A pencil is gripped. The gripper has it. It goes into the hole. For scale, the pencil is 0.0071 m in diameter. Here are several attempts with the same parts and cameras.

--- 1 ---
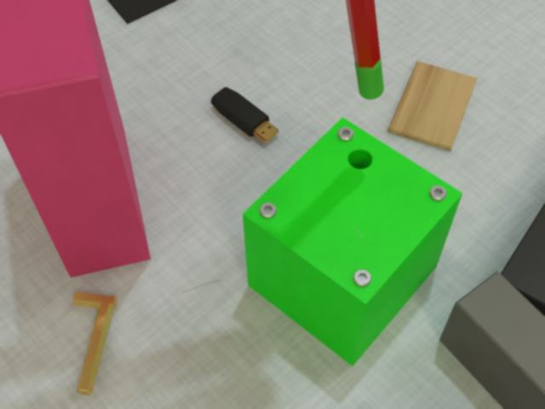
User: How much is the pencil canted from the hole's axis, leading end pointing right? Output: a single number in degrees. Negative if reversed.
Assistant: 10
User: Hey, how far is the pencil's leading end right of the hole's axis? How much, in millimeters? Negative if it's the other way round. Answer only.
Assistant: 0.5
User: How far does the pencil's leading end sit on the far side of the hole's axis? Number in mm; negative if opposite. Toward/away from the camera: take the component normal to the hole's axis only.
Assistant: 1.4
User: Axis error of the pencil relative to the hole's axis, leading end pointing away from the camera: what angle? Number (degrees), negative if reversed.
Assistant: 5
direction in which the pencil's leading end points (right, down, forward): [0.20, 0.48, 0.86]

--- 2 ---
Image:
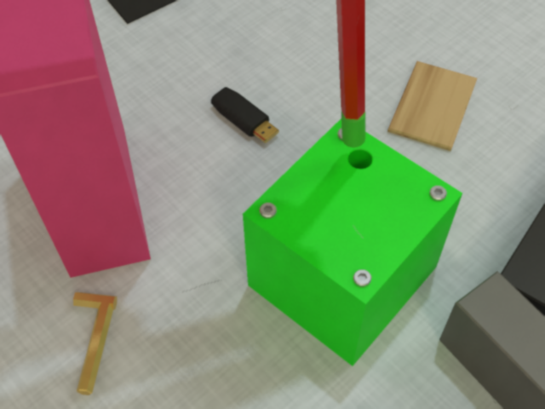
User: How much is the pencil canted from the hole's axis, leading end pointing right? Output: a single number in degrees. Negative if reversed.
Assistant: 5
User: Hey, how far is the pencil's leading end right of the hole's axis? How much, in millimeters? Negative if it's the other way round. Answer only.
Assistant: -2.7
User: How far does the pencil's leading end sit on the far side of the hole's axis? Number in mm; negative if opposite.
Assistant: 0.5
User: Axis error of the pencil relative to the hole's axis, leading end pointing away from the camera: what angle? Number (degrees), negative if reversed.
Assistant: 2
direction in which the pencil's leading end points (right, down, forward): [0.11, 0.51, 0.85]

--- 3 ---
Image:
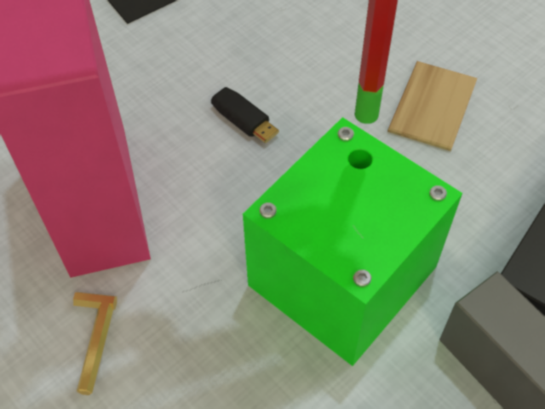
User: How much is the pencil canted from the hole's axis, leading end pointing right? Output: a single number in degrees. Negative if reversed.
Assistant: 0
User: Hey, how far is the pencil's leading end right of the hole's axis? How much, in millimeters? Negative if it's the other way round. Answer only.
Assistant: 0.0
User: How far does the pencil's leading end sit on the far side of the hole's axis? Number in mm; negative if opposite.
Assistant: 0.0
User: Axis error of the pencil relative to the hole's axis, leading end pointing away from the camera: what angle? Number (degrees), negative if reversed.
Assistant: 0
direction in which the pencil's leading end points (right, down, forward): [0.02, 0.53, 0.84]

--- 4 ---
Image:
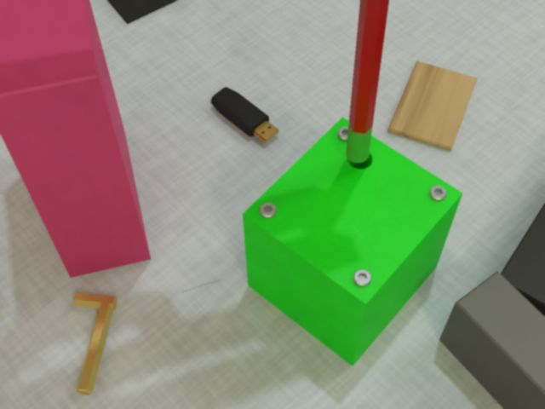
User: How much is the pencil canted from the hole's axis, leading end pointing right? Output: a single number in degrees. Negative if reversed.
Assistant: 1
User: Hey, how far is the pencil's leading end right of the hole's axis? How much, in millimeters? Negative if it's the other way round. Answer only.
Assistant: -1.0
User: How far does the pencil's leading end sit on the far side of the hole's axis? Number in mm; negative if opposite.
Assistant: -1.6
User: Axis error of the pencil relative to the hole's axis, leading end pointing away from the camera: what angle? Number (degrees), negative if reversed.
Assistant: -2
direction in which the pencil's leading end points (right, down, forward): [0.03, 0.56, 0.83]

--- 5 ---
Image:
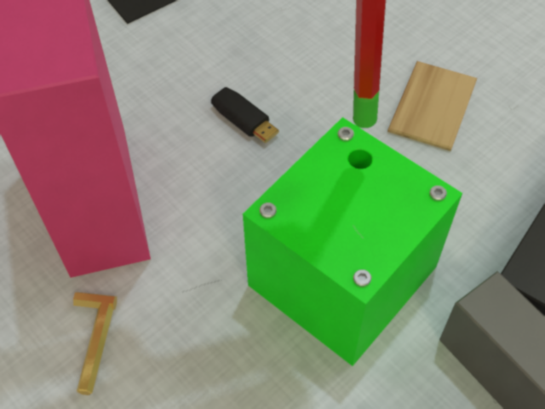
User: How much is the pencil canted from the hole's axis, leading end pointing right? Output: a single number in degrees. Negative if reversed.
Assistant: 3
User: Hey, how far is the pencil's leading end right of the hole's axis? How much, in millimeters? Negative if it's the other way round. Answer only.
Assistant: -0.2
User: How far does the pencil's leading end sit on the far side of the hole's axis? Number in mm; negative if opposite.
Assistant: -1.4
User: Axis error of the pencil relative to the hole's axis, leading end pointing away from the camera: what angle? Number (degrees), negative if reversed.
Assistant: 4
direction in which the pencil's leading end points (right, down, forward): [0.08, 0.49, 0.87]

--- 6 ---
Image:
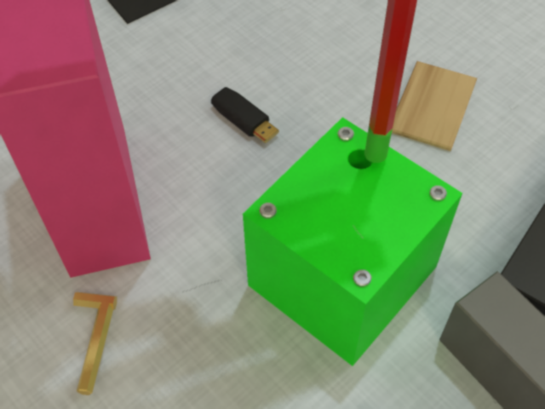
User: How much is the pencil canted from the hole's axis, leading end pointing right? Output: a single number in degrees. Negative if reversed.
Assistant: 0
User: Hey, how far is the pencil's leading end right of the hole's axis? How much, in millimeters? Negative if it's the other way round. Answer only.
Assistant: 4.6
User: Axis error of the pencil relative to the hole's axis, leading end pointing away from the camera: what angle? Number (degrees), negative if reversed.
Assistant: 0
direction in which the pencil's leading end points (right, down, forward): [0.02, 0.53, 0.84]

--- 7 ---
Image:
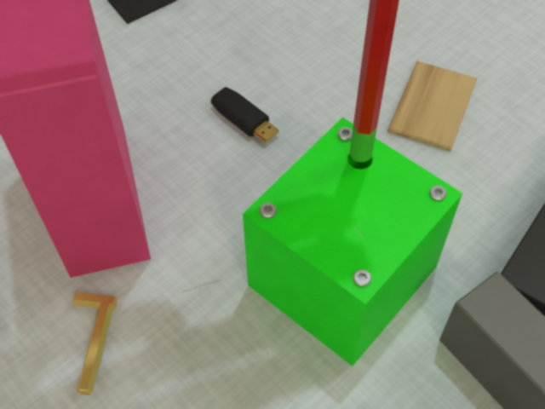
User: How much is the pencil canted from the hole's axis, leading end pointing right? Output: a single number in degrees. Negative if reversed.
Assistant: 0
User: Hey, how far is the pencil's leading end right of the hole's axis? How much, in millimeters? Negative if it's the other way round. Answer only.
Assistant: 0.0
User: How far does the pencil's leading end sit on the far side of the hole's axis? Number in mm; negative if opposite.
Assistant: 0.0
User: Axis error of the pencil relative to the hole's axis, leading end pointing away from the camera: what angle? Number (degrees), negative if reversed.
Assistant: 1
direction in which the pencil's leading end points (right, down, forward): [0.01, 0.53, 0.85]

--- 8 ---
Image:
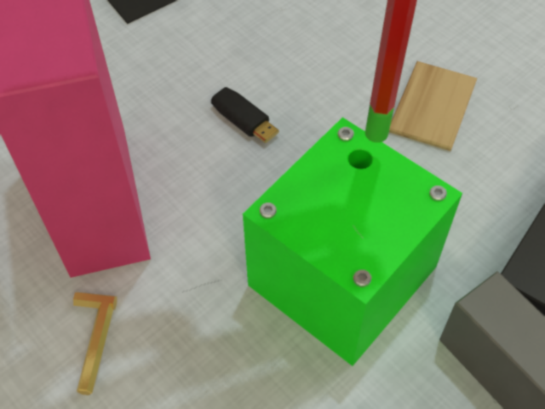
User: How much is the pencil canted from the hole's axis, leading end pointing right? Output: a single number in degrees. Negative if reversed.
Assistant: -1
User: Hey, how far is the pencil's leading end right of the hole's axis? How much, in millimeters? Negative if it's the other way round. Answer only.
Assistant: 3.7
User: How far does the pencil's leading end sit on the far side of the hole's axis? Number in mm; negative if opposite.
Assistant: 1.3
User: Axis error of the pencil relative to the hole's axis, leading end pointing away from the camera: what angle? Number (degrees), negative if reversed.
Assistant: 2
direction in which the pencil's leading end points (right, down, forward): [0.01, 0.51, 0.86]
